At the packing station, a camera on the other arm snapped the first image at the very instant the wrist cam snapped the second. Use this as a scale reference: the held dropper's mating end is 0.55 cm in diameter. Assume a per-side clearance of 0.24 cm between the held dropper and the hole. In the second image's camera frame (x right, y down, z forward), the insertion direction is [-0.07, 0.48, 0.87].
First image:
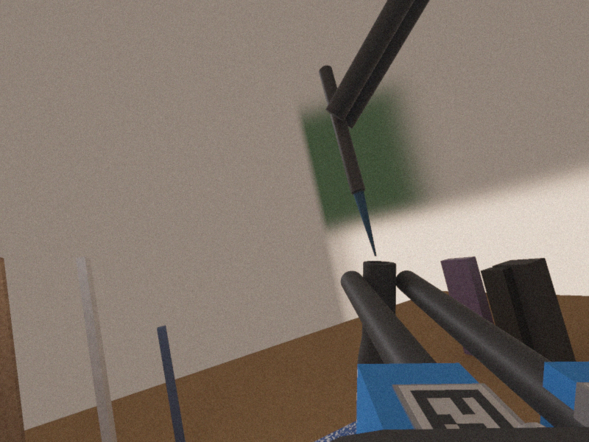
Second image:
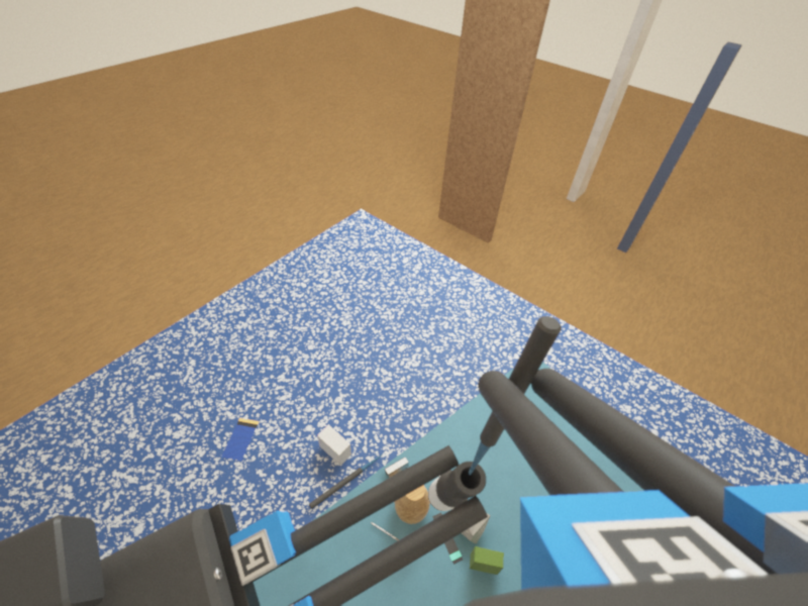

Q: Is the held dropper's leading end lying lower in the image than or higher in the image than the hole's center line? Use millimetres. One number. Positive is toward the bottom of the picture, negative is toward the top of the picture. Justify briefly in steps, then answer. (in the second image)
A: Tip at (469, 473), hole at (470, 477)
Gap along the axis ≈ 3.0 mm
Pushed straight in, it lands at (468, 474)
Its miss has a component of 3.6 px toward the top of the picture
Scale that way ≈ 2.2 px/mm
Offset = 3.6 / 2.2 = 1.6 mm
Answer: -1.6

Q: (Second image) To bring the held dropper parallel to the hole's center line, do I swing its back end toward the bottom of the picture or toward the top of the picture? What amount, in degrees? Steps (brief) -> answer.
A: Tip at (469, 473)
50 mm back along its center line: (498, 419)
If it were straight, that would be at (496, 456)
The difference has a component of 37.9 px toward the top of the picture
At about 2.63 px/mm, that's 37.9 / 2.63 = 14.4 mm
Its back end leans asin(14.4 / 50) = 17° that way, so its tip points toward the bottom of the picture
Answer: Down, 17°

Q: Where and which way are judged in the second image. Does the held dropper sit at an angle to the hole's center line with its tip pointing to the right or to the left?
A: Left

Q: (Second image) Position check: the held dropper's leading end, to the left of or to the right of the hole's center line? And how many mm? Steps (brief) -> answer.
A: Tip at (469, 473), hole at (470, 477)
Gap along the axis ≈ 3.0 mm
Pushed straight in, it lands at (468, 474)
Its miss has a component of 1.8 px to the left
Scale that way ≈ 2.02 px/mm
Offset = 1.8 / 2.02 = 0.9 mm
Answer: Left, 0.9 mm
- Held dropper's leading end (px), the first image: (375, 256)
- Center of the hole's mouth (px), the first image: (379, 262)
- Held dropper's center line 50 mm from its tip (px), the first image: (350, 163)
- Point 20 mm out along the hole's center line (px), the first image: (379, 221)
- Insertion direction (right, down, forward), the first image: [-0.02, 1.00, -0.01]
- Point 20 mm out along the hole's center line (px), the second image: (479, 472)
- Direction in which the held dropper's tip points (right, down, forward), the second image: [-0.13, 0.71, 0.69]
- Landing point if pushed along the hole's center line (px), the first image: (375, 262)
